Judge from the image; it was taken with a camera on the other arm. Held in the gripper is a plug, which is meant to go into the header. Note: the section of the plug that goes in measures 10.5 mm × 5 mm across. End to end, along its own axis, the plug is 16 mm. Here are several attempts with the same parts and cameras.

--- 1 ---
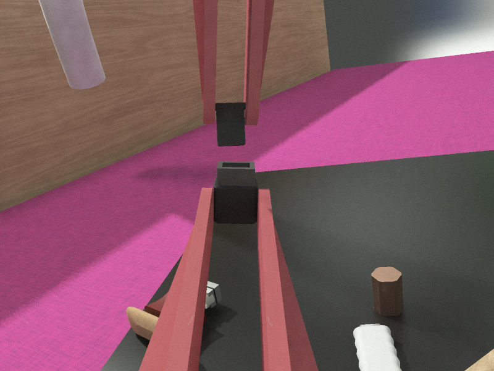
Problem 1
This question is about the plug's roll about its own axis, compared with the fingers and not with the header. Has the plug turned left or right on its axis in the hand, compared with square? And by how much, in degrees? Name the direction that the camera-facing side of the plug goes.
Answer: left, 1.3°

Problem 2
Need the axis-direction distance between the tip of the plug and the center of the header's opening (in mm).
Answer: 10.6 mm

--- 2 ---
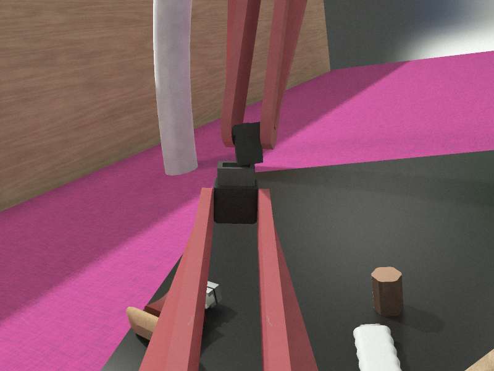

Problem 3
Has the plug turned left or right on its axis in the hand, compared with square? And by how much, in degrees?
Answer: right, 22.4°

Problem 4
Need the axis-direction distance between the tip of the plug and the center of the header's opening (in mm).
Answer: 1.0 mm

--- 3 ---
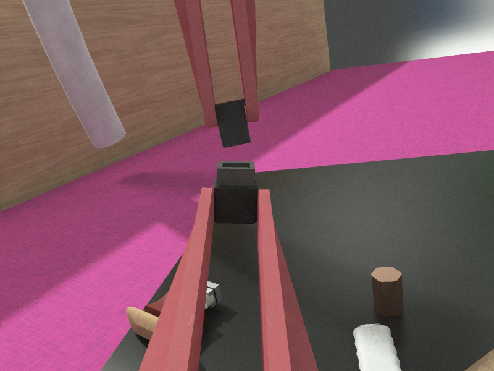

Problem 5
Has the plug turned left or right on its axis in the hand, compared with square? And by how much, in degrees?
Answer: left, 3.9°

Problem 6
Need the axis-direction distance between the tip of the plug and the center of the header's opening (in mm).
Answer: 11.6 mm

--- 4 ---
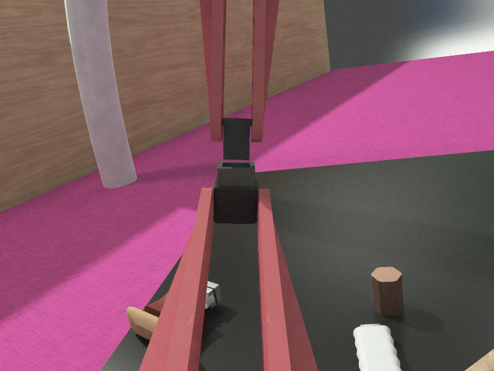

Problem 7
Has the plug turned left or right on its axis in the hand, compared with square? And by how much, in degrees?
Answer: 0.0°

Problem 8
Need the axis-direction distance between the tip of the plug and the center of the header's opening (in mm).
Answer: 2.9 mm

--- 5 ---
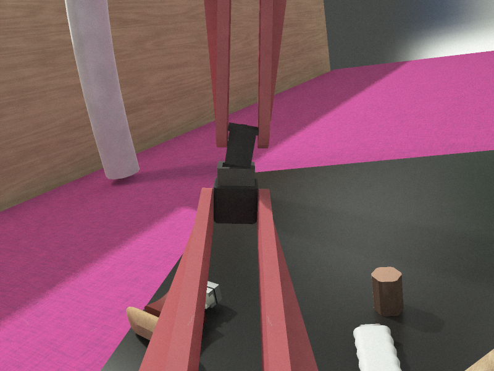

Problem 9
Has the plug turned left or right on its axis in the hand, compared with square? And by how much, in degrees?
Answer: left, 1.7°

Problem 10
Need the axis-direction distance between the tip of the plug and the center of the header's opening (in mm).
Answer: 0.9 mm

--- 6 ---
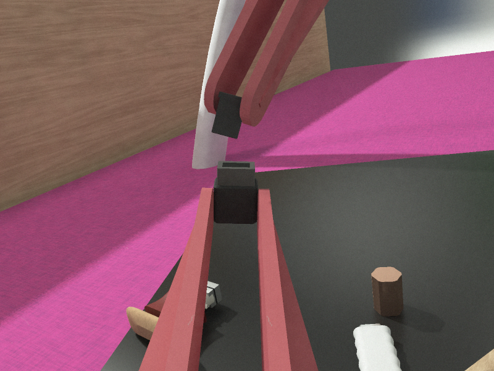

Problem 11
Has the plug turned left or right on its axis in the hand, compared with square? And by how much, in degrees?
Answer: right, 23.5°

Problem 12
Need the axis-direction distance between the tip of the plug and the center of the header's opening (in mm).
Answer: 12.8 mm

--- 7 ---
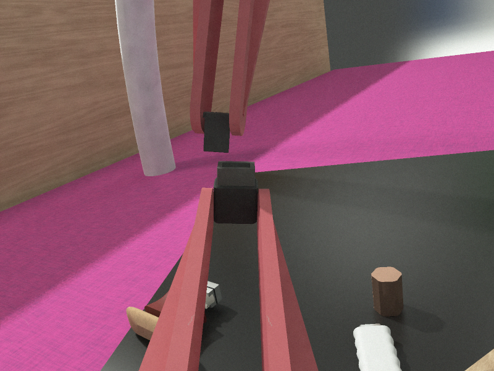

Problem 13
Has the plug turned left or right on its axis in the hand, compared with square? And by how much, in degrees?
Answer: right, 10.2°

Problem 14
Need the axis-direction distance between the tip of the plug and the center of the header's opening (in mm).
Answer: 4.1 mm

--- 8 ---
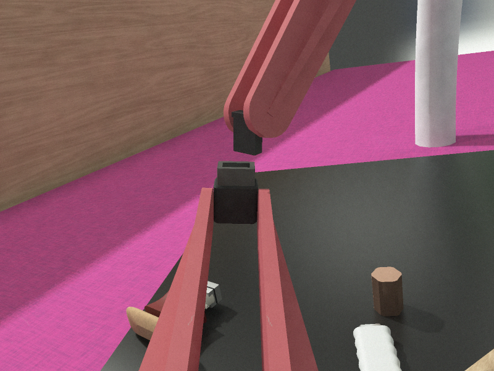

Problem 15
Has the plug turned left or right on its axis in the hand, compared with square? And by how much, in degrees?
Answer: right, 22.5°

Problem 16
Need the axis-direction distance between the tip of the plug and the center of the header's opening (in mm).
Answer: 6.1 mm
